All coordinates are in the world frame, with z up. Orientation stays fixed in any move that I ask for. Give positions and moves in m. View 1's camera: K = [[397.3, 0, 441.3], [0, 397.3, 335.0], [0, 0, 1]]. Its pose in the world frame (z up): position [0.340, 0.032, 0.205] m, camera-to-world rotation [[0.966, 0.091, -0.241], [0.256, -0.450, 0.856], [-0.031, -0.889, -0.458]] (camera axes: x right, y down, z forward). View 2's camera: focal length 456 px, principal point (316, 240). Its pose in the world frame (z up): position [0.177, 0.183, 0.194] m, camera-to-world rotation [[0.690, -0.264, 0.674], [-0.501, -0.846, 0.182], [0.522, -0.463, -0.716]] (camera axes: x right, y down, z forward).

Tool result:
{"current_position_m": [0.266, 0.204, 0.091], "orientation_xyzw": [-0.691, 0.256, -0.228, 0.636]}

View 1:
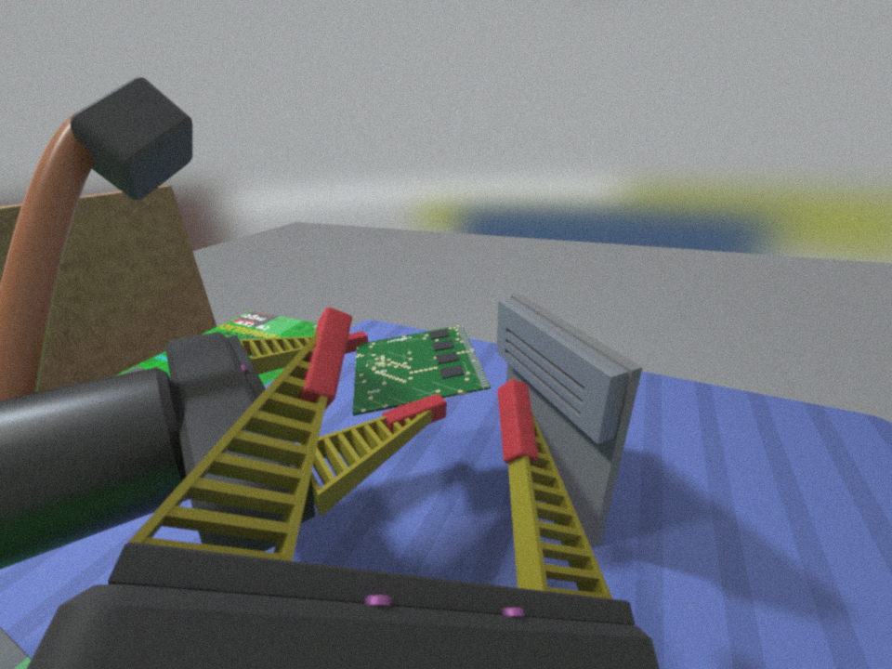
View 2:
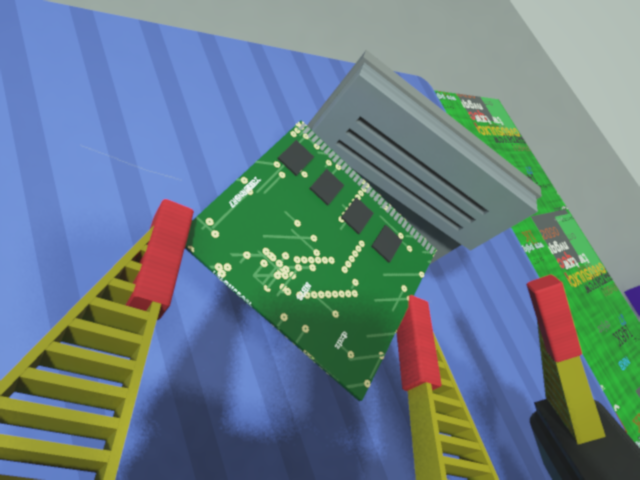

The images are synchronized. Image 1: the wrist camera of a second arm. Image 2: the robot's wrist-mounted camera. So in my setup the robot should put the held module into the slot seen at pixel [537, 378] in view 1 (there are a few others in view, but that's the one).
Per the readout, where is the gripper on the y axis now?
0.204 m
